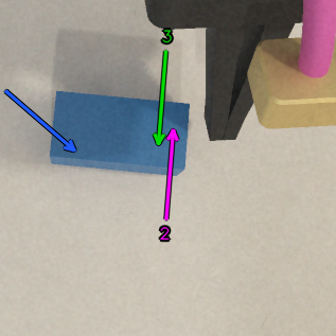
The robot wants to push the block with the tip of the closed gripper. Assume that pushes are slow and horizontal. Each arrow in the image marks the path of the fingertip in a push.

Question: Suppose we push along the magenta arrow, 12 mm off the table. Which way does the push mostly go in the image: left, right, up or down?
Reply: up

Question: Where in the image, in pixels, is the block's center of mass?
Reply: (118, 134)

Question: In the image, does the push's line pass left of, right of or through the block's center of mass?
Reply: Right of it

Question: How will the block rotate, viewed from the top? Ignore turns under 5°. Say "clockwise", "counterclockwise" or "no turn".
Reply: counterclockwise
